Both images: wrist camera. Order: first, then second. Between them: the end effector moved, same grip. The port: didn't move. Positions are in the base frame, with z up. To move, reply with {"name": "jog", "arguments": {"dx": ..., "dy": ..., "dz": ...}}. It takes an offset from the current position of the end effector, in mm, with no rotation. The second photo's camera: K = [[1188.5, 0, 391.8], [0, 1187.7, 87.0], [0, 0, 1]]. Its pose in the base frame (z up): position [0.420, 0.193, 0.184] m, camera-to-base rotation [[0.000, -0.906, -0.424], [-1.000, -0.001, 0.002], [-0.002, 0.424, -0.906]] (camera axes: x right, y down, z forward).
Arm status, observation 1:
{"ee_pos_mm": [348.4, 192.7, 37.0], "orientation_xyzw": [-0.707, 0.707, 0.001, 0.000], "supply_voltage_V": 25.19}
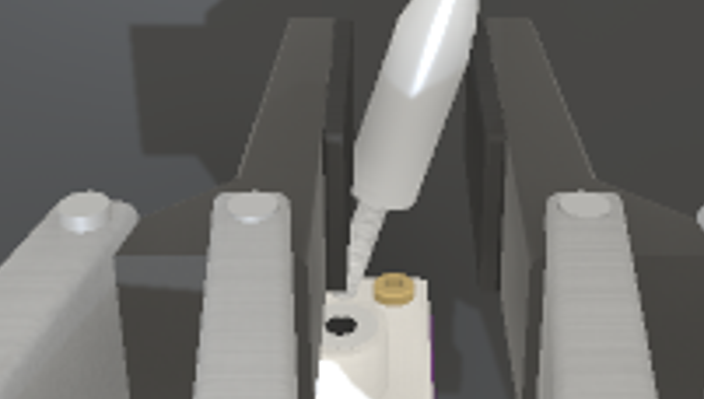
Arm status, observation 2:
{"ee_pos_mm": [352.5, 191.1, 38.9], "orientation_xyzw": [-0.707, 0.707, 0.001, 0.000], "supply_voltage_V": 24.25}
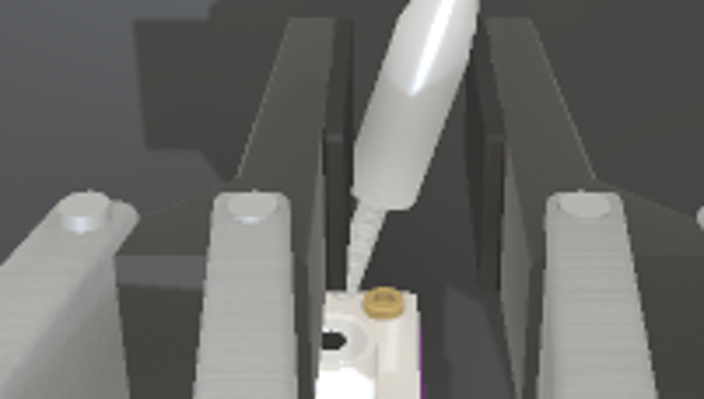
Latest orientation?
[-0.707, 0.707, 0.001, 0.000]
